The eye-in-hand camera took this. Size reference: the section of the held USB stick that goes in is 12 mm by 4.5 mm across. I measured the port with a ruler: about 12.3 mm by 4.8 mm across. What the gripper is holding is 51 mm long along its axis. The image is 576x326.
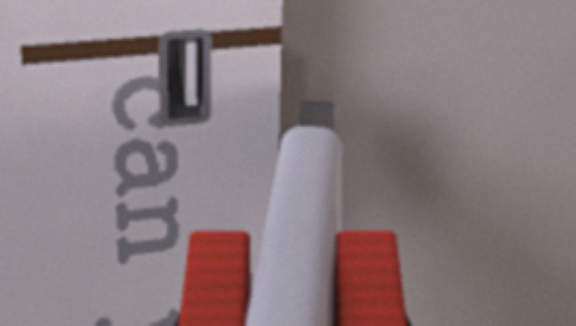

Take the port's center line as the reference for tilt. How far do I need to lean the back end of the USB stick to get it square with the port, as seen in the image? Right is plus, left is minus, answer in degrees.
15°
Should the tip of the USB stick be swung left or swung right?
It should be swung left.
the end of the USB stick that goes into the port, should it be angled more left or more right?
left
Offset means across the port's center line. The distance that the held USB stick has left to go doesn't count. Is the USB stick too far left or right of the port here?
right
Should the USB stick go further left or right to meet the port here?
left
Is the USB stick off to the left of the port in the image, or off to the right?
It's off to the right.
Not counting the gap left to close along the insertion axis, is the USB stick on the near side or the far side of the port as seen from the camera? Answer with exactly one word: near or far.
far
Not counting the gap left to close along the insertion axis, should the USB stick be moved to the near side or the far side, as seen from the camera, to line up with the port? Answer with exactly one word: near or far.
near
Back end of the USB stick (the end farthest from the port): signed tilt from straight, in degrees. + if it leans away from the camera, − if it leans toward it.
-9°
